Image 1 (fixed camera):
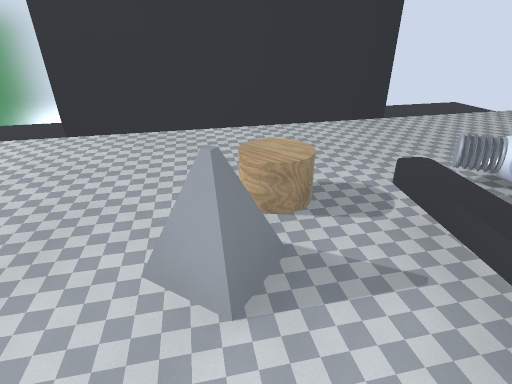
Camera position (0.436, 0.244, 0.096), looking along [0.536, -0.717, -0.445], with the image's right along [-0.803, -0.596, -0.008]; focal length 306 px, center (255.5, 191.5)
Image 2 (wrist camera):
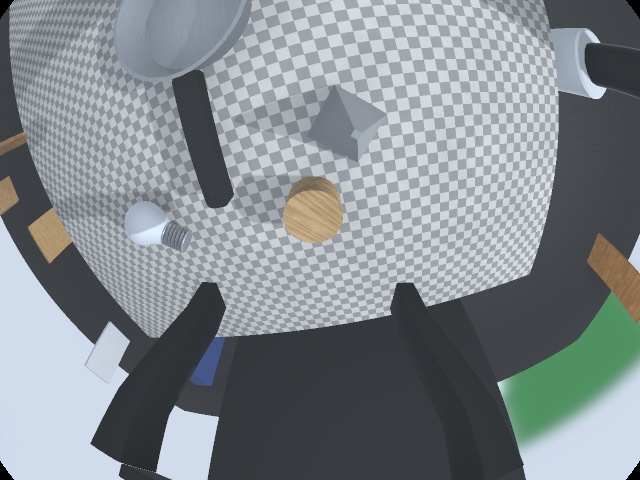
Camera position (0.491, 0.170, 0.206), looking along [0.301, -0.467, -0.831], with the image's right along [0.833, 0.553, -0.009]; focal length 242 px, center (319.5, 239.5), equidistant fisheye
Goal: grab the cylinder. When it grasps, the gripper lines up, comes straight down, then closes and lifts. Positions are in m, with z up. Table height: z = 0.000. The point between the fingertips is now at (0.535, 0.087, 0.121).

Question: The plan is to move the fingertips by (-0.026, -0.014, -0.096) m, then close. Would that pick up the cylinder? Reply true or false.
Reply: false
